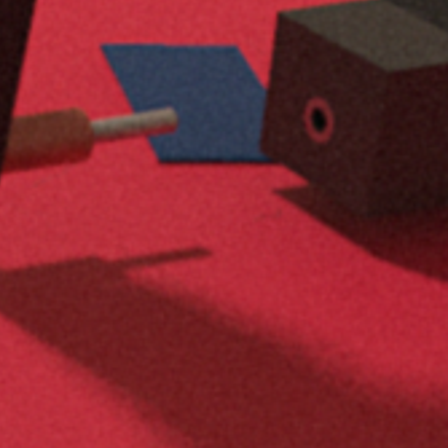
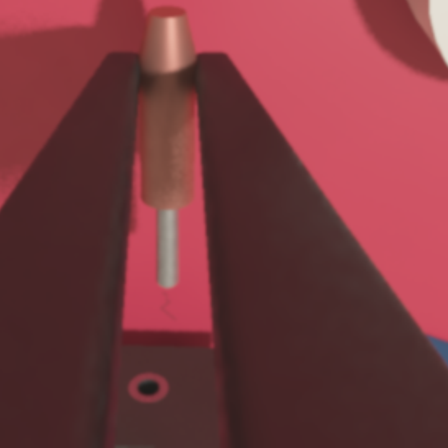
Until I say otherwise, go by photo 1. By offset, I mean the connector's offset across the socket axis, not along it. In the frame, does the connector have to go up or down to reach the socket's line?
It has to go down in the frame.
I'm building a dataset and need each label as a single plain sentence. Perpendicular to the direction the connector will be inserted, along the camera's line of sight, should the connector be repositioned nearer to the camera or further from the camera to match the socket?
It should be repositioned nearer to the camera.
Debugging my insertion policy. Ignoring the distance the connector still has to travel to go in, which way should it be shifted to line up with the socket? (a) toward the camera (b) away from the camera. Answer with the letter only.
a
